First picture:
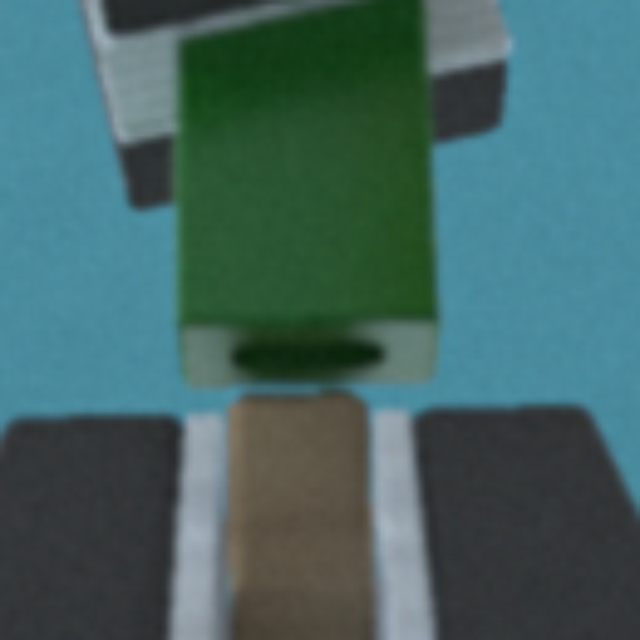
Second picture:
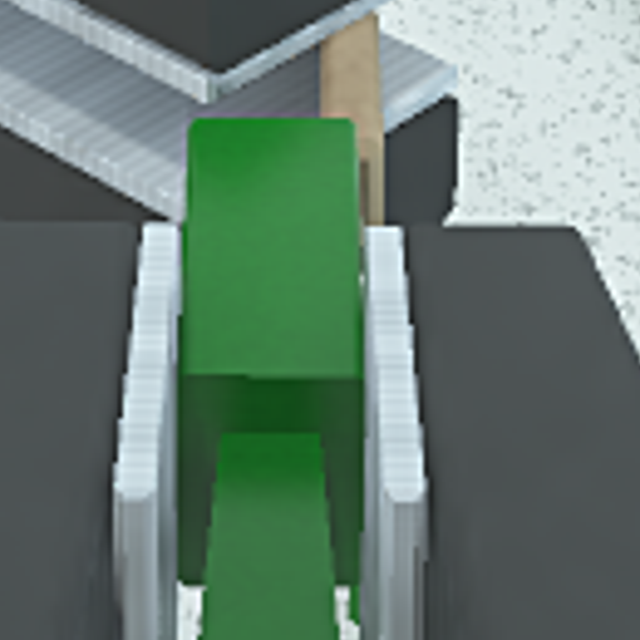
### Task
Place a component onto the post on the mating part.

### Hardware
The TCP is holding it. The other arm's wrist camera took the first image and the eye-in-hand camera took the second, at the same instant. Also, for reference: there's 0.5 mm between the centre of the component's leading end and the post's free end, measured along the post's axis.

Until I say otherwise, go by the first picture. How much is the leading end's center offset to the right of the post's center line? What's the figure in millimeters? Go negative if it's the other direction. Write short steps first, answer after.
Leading end at [308, 356], post at [297, 396]
Gap along the axis ≈ 0.5 mm
Pushed straight on, it lands at [308, 364]
Its miss has a component of 11.4 px right
Scale that way ≈ 20.61 px/mm
Offset = 11.4 / 20.61 = 0.6 mm
So: +0.6
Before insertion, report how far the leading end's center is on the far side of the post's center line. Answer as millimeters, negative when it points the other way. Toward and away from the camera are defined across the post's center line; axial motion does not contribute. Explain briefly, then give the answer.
The first picture: leading end at [308, 356], post at [297, 396]
The second picture: leading end at [272, 215], post at [353, 202]
Let g be the gap along the axis, d the offset away from the first picture's camera, and s the offset to the right in the first picture
s ≈ 0.6 mm
In the first picture it looks 1.9 mm out along the axis: 0.94 g - 0.35 d = 1.9
In the second picture it looks -4.3 mm across the axis (right is positive): 1.0 d - 0.05 s = -4.3
Solving: g = 0.4 mm, d = -4.3 mm
So: -4.3
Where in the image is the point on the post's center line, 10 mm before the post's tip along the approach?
[294, 210]
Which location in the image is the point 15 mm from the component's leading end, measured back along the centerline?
[302, 76]
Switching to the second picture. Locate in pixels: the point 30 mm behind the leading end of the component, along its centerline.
[269, 614]
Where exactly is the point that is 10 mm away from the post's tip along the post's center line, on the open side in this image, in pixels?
[357, 319]
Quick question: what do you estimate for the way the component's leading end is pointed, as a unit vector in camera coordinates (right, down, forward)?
[0.00, -0.47, 0.88]
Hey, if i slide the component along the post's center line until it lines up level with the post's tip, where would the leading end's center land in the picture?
[272, 210]
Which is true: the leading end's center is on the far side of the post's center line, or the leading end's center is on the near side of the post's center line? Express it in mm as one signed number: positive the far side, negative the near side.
+0.4
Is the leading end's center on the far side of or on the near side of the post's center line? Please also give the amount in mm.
far side, 0.4 mm
